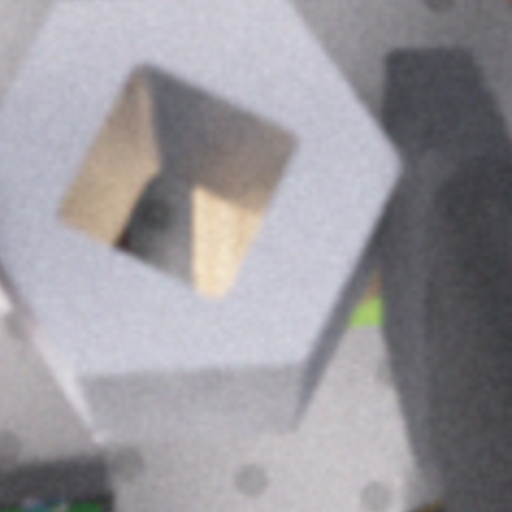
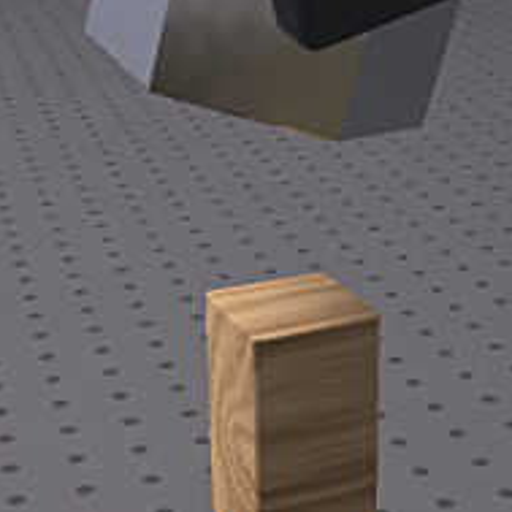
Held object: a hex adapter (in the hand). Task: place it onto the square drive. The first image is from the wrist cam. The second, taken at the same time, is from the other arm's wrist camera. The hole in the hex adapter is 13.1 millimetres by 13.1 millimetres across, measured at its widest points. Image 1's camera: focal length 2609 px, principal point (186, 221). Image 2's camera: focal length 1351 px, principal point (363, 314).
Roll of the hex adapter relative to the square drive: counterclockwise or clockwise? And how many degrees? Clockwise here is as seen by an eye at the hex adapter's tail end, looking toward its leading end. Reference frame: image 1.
clockwise, 27°
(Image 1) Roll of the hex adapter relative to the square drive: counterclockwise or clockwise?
clockwise
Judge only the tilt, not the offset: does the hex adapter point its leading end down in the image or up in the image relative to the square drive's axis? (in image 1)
down
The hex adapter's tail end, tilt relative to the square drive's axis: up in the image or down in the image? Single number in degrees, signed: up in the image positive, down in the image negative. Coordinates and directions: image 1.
14
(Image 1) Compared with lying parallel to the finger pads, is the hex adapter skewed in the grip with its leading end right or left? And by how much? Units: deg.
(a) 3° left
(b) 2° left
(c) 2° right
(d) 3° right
c
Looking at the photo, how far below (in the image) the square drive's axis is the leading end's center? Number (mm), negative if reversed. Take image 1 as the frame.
1.4
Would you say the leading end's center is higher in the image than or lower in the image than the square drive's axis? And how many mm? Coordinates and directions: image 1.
lower, 1.4 mm
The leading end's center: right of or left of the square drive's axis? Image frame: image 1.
left
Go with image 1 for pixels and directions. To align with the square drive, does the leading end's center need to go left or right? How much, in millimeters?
right, 4.5 mm
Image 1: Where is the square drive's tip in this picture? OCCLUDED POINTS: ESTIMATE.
(267, 253)
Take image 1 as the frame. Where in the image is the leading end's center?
(187, 273)
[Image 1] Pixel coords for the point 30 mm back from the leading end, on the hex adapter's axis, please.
(178, 178)
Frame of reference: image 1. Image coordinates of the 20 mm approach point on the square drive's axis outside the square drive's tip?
(244, 256)
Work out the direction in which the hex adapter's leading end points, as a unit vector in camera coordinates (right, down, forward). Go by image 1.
[0.02, 0.24, 0.97]
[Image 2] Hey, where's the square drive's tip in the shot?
(291, 304)
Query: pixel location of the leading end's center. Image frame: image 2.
(255, 82)
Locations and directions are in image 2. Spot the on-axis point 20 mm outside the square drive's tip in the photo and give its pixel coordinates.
(288, 92)
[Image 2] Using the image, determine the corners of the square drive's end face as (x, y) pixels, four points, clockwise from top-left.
(202, 292), (323, 272), (383, 317), (254, 341)
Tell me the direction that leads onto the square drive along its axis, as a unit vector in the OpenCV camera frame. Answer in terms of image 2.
[-0.01, 0.92, 0.39]
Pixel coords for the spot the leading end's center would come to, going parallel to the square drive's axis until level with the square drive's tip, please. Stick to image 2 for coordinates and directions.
(259, 290)
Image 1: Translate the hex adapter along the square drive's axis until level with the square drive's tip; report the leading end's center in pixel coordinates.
(216, 268)
